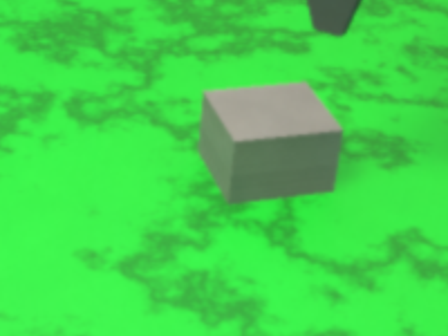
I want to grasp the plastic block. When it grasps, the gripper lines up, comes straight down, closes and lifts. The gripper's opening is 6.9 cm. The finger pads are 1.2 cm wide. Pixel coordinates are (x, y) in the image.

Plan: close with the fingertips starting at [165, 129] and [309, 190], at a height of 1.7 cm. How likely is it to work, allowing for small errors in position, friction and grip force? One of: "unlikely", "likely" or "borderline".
unlikely
